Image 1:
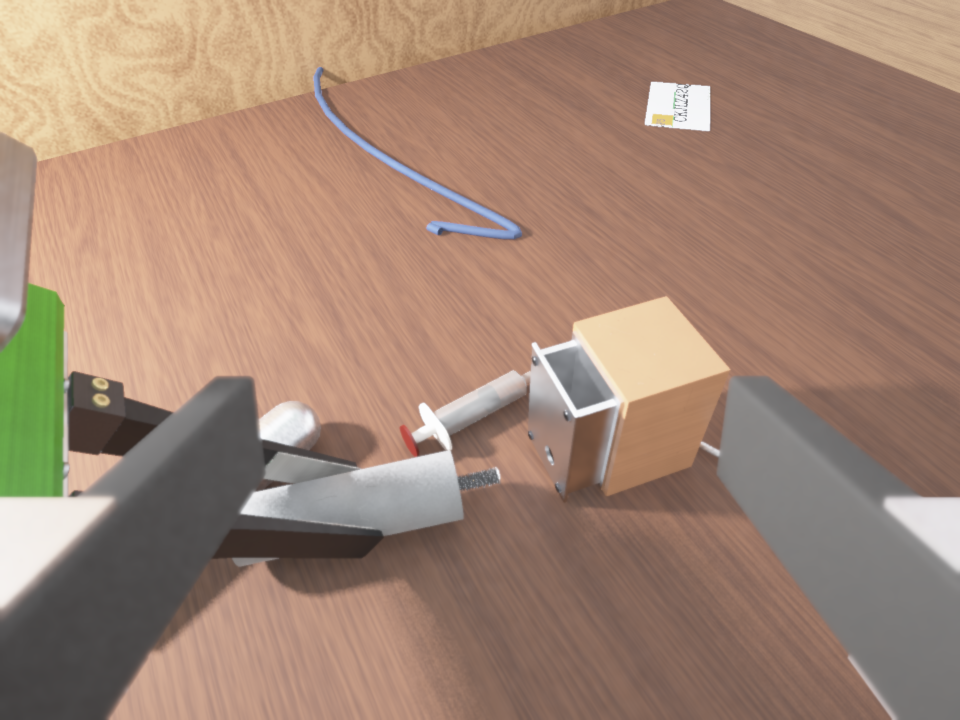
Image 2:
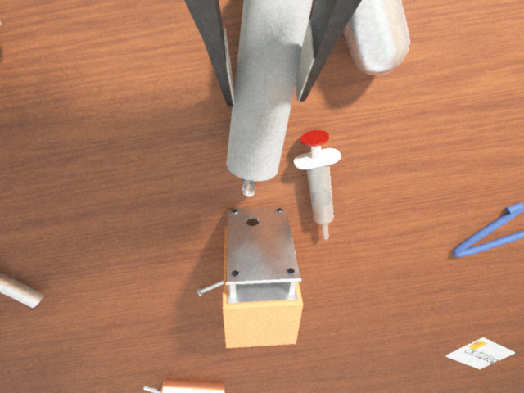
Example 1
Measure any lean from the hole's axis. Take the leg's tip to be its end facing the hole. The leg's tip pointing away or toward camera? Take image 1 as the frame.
toward
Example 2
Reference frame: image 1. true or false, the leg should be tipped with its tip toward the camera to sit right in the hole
false
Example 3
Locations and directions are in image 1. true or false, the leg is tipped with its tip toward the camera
true
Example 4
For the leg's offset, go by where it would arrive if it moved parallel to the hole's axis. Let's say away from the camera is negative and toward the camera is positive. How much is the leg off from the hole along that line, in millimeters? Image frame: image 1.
+3 mm
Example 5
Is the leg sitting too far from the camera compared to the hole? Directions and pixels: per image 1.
No
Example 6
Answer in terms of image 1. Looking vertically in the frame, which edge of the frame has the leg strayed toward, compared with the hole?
The bottom edge
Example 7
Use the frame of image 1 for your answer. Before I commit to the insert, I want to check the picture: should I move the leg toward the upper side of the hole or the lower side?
Move it toward the upper side in the picture.
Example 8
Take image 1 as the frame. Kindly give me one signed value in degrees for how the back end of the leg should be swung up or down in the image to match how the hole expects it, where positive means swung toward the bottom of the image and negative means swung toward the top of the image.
+6°
